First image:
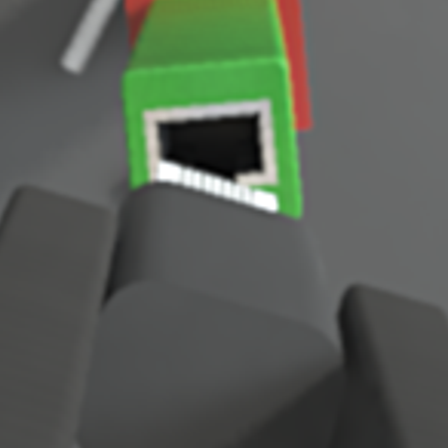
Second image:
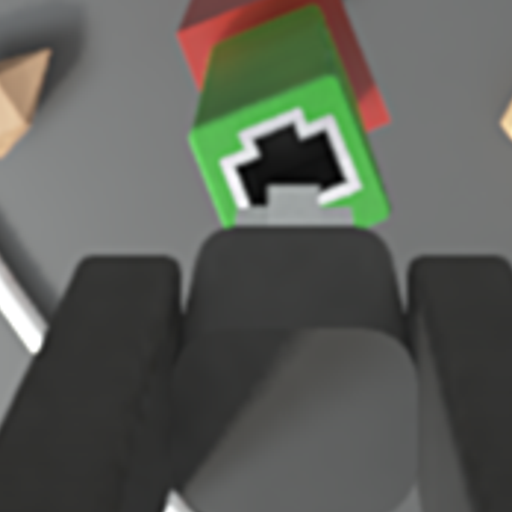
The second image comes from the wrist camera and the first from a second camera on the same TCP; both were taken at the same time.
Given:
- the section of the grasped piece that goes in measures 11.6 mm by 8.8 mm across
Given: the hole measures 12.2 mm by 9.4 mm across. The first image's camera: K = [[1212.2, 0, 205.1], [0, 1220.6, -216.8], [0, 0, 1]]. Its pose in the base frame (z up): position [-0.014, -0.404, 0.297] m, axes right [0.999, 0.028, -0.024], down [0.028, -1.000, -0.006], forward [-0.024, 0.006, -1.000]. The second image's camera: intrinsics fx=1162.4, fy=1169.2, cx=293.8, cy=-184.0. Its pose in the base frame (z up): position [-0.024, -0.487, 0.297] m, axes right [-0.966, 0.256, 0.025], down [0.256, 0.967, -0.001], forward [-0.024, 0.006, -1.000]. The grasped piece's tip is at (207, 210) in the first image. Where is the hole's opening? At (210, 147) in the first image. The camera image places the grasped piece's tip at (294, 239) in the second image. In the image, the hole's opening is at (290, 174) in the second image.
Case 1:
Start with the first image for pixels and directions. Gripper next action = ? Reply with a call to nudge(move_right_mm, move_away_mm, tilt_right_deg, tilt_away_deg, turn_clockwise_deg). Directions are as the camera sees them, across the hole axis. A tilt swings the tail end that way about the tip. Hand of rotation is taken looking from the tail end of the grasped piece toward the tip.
nudge(-0.1, 0.0, -1, 0, -22)
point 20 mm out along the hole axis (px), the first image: (206, 206)
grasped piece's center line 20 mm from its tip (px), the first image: (207, 297)
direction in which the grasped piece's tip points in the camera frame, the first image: [0.00, 0.00, 1.00]
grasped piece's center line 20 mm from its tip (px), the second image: (294, 324)
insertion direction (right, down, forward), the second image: [-0.03, 0.00, 1.00]
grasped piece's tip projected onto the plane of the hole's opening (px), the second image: (289, 174)
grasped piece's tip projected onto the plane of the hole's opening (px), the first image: (211, 147)
